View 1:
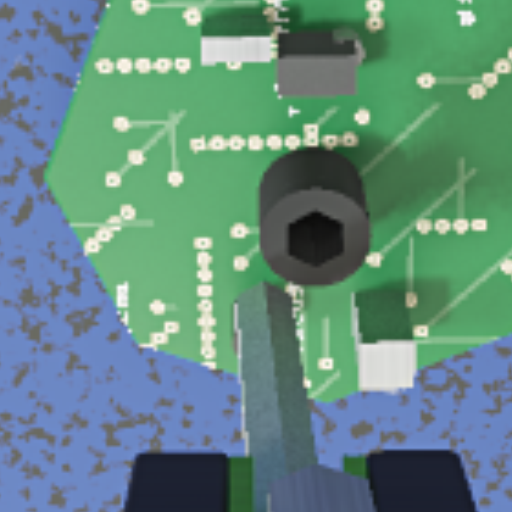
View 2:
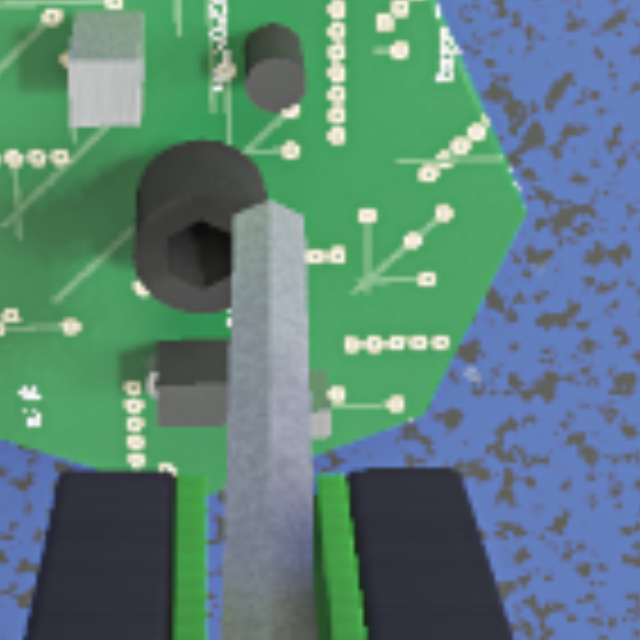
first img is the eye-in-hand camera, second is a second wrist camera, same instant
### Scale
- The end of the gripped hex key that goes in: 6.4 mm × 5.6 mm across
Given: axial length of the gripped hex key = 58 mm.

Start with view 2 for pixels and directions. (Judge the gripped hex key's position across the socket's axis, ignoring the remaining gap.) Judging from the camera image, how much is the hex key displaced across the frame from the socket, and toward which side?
6 mm toward the right

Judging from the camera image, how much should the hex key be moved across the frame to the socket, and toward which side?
6 mm toward the left

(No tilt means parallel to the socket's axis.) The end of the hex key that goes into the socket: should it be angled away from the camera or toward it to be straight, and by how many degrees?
Away from the camera, 6°

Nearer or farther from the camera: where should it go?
farther

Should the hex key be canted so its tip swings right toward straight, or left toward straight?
Left

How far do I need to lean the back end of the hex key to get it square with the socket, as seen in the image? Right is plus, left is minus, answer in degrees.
3°

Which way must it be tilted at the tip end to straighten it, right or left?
left
